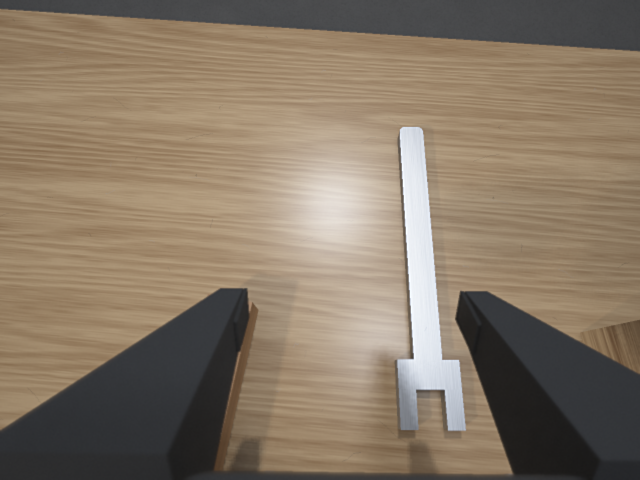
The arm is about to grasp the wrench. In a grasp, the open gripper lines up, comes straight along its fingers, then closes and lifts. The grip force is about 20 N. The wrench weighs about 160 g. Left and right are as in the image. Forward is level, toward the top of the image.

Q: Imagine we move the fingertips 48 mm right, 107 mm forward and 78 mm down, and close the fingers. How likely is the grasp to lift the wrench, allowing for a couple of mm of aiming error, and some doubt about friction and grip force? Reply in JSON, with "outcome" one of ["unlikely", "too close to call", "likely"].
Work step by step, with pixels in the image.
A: Open fingertips: [365, 142] and [480, 143]
Their height above the table: 14 mm
Way in: clear.
Between the pads: nothing. They close 3 mm to the side of it.
Answer: {"outcome": "unlikely"}

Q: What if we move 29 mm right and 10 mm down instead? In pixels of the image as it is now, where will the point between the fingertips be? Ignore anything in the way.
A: [437, 310]

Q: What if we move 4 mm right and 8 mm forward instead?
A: [364, 278]
